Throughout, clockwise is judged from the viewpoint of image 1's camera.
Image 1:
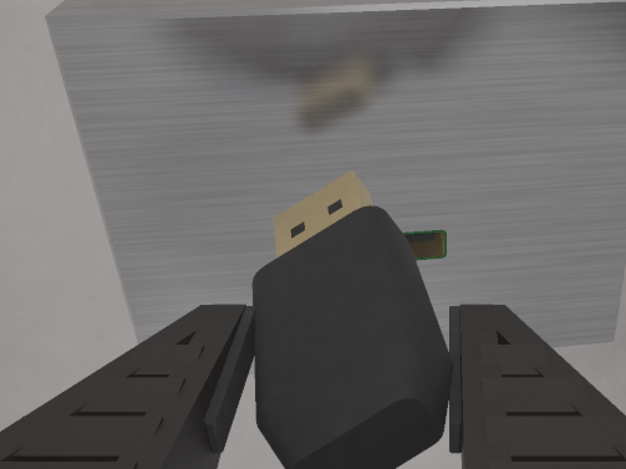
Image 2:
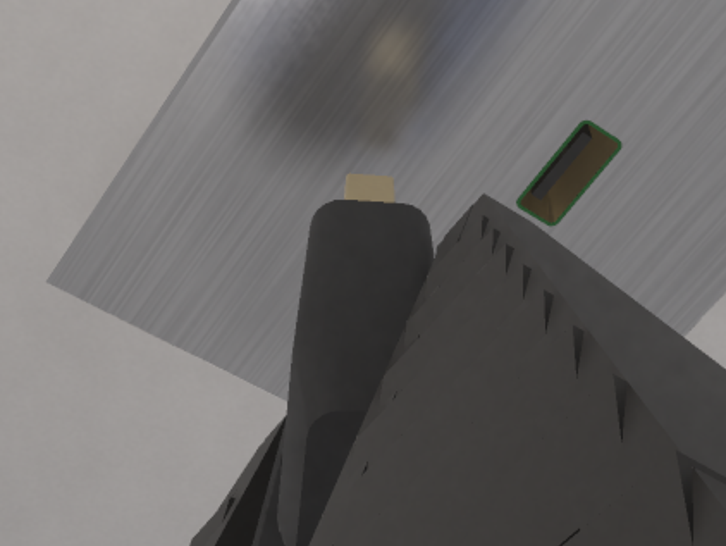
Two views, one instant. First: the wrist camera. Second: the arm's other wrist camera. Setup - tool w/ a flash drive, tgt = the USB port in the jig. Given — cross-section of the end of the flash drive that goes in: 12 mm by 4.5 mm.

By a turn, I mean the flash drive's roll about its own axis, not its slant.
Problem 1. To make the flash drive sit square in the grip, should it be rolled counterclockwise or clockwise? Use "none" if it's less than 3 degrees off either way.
clockwise
